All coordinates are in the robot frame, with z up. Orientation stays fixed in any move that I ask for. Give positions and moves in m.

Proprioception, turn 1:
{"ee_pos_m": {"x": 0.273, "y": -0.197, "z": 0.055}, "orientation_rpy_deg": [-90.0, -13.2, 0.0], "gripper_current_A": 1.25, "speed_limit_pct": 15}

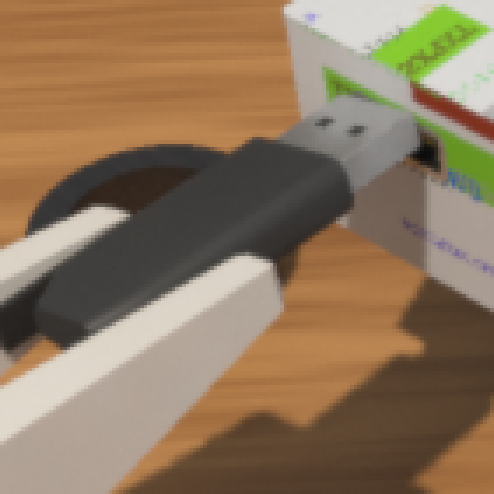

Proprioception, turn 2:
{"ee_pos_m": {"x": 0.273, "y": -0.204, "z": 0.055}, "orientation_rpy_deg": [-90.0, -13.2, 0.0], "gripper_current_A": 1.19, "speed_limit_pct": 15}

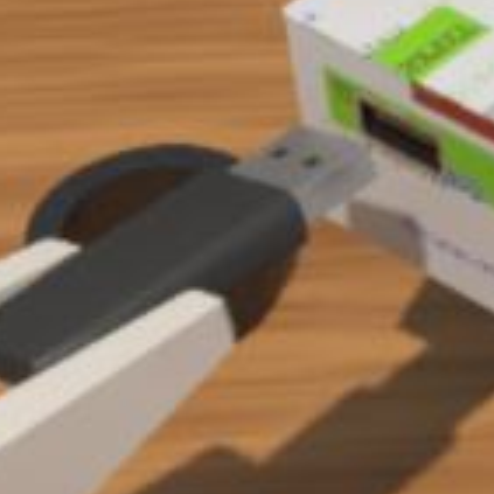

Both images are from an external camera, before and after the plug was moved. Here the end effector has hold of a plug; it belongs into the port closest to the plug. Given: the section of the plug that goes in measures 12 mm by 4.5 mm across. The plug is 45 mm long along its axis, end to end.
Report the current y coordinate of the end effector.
-0.204 m
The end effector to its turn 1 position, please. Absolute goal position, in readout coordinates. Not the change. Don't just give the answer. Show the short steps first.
Now at {"x": 0.273, "y": -0.204, "z": 0.055}
Move by {"x": 0.000, "y": 0.007, "z": 0.000}
x: 0.273 + 0.000 = 0.273
y: -0.204 + 0.007 = -0.197
z: 0.055 + 0.000 = 0.055
So: {"x": 0.273, "y": -0.197, "z": 0.055}
